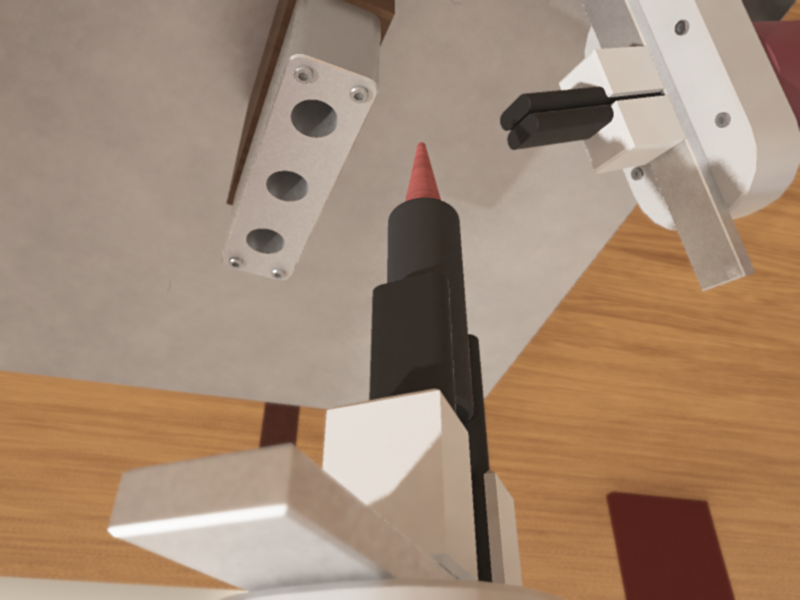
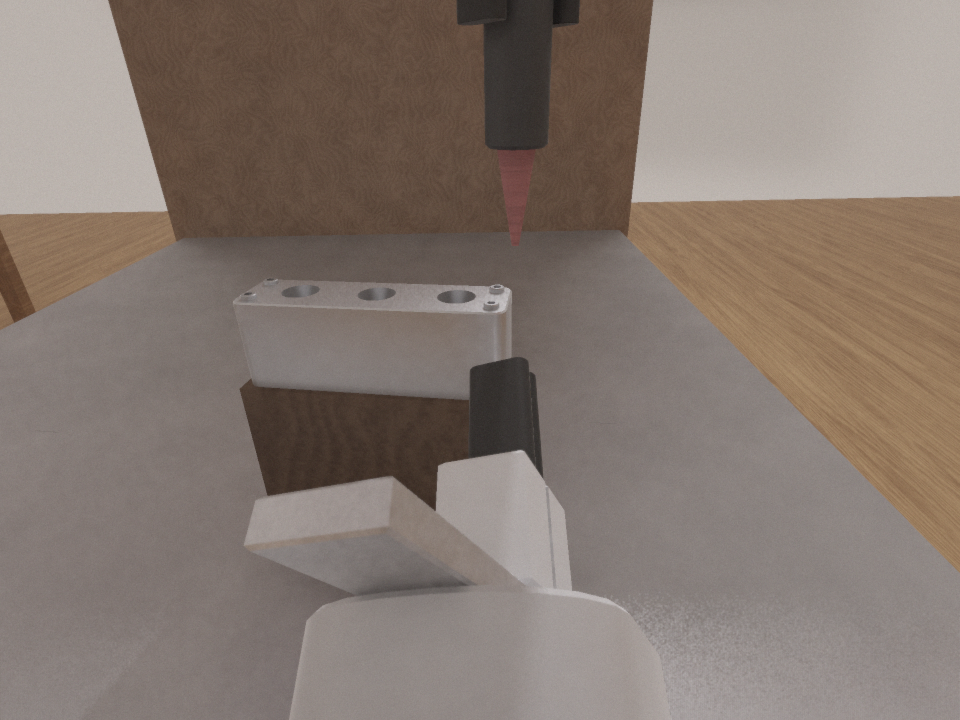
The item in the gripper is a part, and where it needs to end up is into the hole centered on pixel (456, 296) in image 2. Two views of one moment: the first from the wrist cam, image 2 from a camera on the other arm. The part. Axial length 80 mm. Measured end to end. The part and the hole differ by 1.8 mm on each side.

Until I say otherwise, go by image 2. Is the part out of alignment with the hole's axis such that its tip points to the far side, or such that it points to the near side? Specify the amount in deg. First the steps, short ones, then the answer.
If it were straight, the part would be seen about 75° from end-on
It's seen about 75° from end-on
Its back end leans 75 - 75 = 0°
Answer: 0 degrees
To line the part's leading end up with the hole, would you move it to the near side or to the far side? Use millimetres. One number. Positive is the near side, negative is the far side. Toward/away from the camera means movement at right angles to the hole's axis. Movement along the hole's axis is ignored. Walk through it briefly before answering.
Image 2: tip at [515, 245], hole at [456, 296]
Image 1: tip at [421, 145], hole at [314, 119]
Let g be the gap along the axis, d the offset away from image 2's camera, and s the offset to the right in image 2
s ≈ 19.7 mm
In image 2 it looks 14.7 mm out along the axis: 0.94 g + 0.34 d - 0.02 s = 14.7
In image 1 it looks 28.8 mm across the axis (right is positive): -1.0 d + 0.06 s = 28.8
Solving: g = 26.0 mm, d = -27.6 mm
Answer: -27.6
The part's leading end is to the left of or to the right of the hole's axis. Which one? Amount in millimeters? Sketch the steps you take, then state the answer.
Tip at [515, 245], hole at [456, 296]
Gap along the axis ≈ 26.3 mm
Pushed straight in, it lands at [514, 325]
Its miss has a component of 57.1 px right
Scale that way ≈ 2.89 px/mm
Offset = 57.1 / 2.89 = 19.8 mm
Answer: 19.8 mm right
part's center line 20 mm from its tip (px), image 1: [423, 198]
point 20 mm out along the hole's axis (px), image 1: [308, 163]
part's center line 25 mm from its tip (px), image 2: [516, 156]
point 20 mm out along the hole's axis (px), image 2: [454, 243]
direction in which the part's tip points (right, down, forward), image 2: [0.02, 0.89, 0.46]
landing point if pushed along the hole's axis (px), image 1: [419, 85]
